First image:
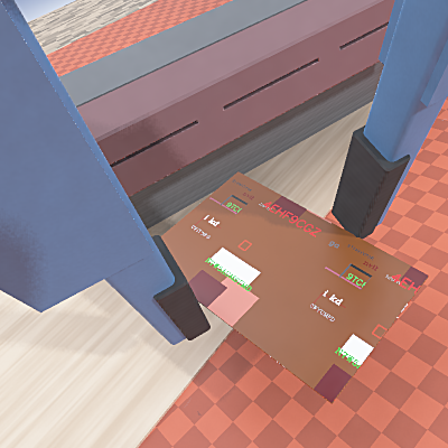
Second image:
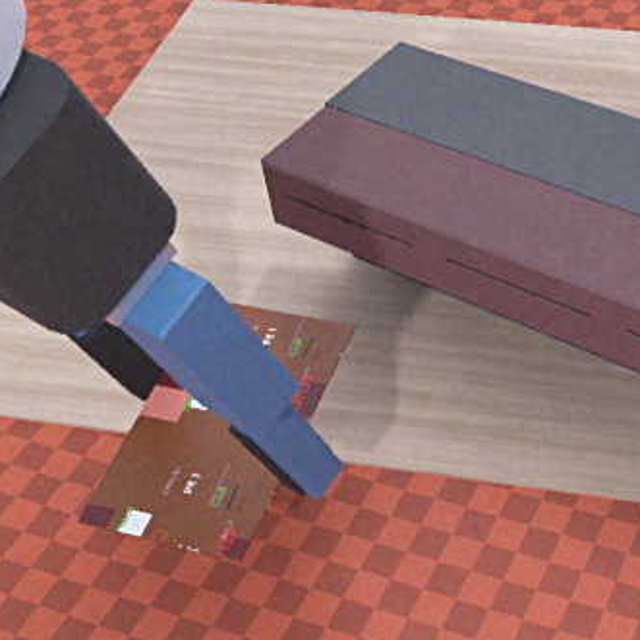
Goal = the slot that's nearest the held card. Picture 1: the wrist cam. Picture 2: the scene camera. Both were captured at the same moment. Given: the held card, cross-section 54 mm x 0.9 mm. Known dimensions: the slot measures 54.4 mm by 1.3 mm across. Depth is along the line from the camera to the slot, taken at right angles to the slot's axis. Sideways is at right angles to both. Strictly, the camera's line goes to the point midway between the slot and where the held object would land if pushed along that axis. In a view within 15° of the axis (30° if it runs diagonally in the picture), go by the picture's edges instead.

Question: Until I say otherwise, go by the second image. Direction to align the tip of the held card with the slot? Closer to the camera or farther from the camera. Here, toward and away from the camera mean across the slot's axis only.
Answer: closer
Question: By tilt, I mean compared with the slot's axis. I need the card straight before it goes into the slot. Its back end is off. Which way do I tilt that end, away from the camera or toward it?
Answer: Away from the camera.
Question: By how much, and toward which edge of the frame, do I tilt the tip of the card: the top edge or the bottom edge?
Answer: 16° toward the bottom edge
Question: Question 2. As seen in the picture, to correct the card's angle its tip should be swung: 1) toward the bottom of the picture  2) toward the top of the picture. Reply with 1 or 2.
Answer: 1
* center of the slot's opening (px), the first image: (143, 149)
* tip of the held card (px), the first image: (191, 211)
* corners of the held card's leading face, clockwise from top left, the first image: (141, 252), (235, 173), (235, 175), (142, 254)
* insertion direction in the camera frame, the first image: [-0.56, -0.60, 0.57]
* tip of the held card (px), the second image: (279, 312)
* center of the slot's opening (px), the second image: (347, 220)
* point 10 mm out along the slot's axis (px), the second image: (328, 237)
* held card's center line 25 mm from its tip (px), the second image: (247, 373)
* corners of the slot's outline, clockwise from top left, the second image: (286, 195), (409, 244), (409, 247), (287, 198)
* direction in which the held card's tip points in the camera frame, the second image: [0.29, -0.74, 0.61]
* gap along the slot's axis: 38 mm
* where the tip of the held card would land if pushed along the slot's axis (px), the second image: (351, 245)
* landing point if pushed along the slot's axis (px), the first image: (154, 172)
